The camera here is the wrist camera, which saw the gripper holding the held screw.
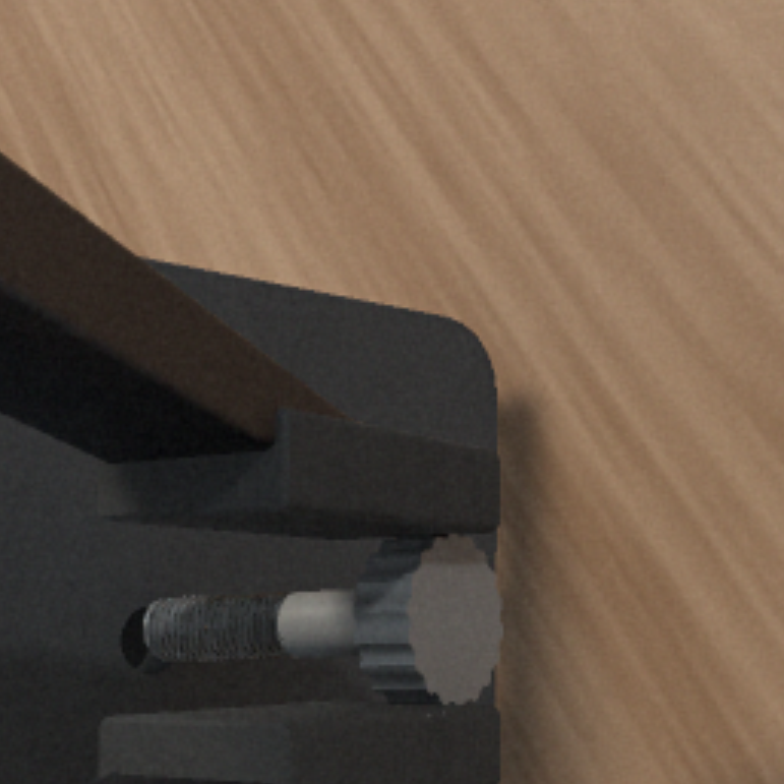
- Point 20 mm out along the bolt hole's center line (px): (240, 640)
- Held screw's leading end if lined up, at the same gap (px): (163, 640)
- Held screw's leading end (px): (163, 629)
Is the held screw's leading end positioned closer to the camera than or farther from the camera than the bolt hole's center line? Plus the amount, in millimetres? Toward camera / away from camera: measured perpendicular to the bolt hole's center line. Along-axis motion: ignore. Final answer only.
0.1 mm farther
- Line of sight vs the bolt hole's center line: 31°
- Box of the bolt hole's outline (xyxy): [121, 606, 179, 674]
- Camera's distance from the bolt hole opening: 19.7 cm
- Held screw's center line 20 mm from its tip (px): (286, 625)
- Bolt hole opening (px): (150, 640)
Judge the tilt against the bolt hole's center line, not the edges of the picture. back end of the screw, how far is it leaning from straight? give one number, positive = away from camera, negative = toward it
+14°
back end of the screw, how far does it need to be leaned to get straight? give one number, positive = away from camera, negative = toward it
-14°
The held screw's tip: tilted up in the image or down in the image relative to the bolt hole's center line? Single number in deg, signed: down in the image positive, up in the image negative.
1
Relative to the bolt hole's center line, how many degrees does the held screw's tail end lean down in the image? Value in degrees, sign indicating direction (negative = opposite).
-1
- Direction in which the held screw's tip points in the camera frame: [-0.82, 0.02, 0.57]
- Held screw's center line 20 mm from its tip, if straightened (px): (255, 628)
